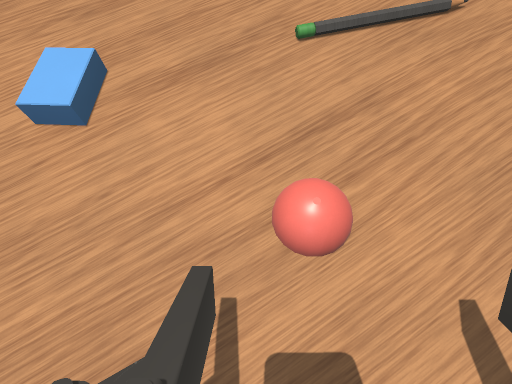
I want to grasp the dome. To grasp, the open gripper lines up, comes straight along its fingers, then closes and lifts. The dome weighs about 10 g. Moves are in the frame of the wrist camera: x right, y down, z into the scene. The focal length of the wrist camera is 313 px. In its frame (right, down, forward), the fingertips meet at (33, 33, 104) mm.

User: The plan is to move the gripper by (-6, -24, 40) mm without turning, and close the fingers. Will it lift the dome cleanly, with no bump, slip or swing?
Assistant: No
